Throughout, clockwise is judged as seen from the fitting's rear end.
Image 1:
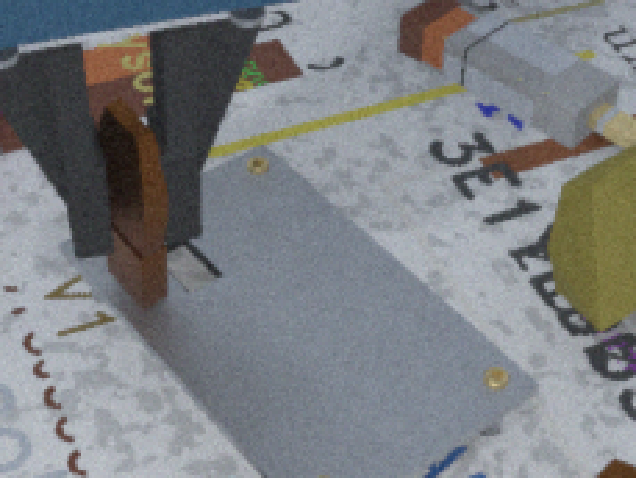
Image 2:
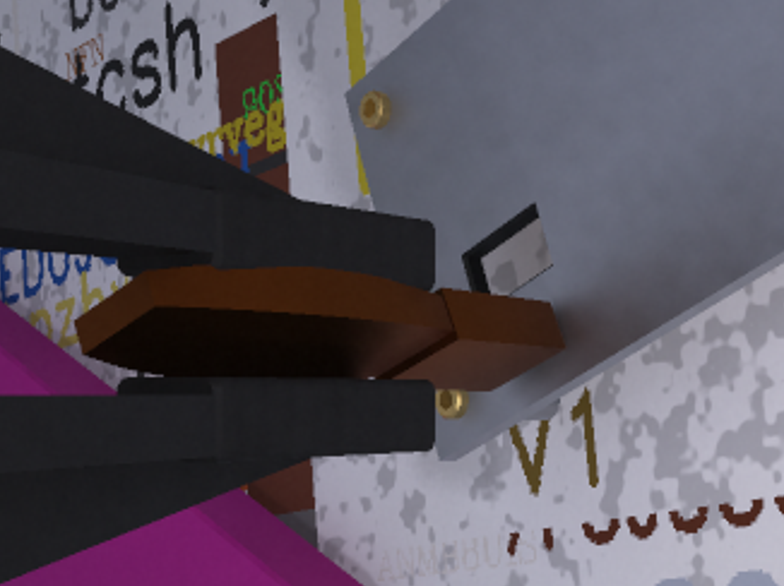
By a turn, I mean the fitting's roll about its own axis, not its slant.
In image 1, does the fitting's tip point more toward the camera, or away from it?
Away
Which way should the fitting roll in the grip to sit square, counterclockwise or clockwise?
Clockwise
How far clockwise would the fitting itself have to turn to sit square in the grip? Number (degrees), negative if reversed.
24
